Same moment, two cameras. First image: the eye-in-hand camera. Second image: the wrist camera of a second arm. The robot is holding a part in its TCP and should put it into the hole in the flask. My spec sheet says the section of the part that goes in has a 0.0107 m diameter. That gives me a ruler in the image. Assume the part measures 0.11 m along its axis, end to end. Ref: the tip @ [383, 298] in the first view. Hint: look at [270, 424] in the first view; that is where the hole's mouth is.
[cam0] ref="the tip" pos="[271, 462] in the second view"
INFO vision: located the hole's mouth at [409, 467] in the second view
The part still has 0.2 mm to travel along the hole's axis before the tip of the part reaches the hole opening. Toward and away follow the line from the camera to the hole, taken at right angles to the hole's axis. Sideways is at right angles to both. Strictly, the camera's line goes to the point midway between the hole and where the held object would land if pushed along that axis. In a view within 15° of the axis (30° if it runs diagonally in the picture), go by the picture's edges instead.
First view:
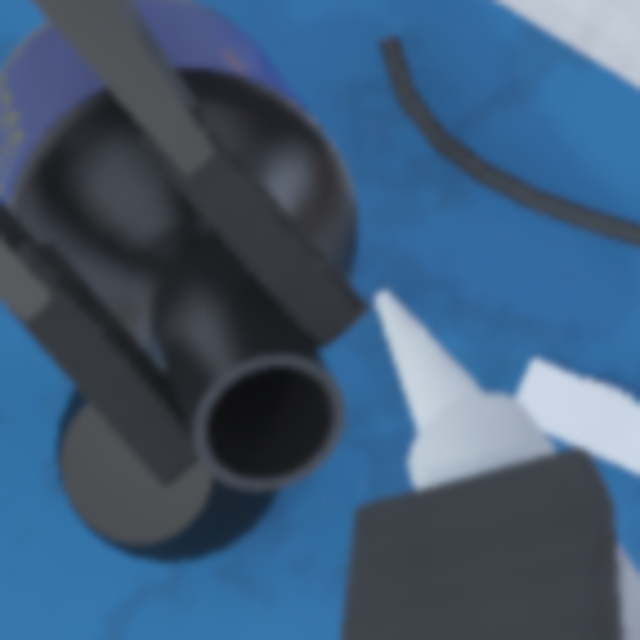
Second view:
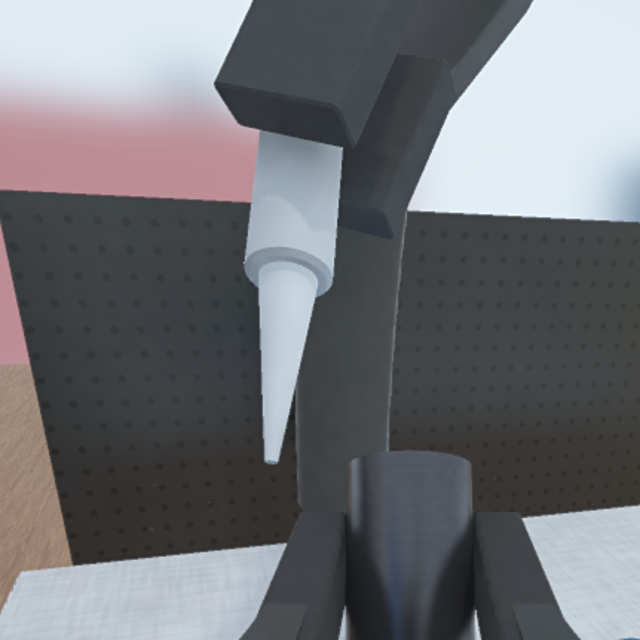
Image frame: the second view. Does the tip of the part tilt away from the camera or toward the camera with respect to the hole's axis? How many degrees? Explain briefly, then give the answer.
Tip at [271, 462]
50 mm back along its center line: [295, 207]
If it were straight, that would be at [281, 198]
The difference has a component of 7.9 px away from the camera
At about 3.6 px/mm, that's 7.9 / 3.6 = 2.2 mm
Its rear end leans asin(2.2 / 50) = 3° that way, so its tip points toward the camera
=> toward, 3°
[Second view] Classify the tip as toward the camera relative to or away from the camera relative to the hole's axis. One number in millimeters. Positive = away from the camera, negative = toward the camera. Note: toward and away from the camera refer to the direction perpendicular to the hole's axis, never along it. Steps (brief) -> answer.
The second view: tip at [271, 462], hole at [409, 467]
The first view: tip at [383, 298], hole at [270, 424]
Let g be the gap along the axis, d the offset away from the second view's camera, and s the offset to the right in the second view
s ≈ -23.6 mm
In the second view it looks 1.0 mm out along the axis: 0.97 g - 0.25 d - 0.03 s = 1.0
In the first view it looks -8.8 mm out along the axis: 0.56 g + 0.75 d + 0.36 s = -8.8
Solving: g = 0.2 mm, d = -0.5 mm
=> -0.5
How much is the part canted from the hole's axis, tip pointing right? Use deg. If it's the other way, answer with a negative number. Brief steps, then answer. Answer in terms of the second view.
Tip at [271, 462]
50 mm back along its center line: [295, 207]
If it were straight, that would be at [281, 198]
The difference has a component of 13.4 px right
At about 5.47 px/mm, that's 13.4 / 5.47 = 2.4 mm
Its rear end leans asin(2.4 / 50) = 3° that way, so its tip points left
=> -3
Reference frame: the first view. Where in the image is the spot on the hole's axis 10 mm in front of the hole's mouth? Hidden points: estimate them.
[288, 462]
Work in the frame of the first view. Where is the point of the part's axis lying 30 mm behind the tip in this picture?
[457, 422]
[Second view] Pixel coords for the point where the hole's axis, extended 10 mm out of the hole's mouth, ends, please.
[409, 412]
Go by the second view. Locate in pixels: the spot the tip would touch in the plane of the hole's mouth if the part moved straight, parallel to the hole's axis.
[271, 463]
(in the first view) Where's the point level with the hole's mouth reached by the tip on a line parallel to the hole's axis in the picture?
[383, 297]
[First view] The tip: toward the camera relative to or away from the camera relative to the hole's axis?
toward
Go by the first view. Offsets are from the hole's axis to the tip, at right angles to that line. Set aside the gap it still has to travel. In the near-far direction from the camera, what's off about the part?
It's too near the camera.
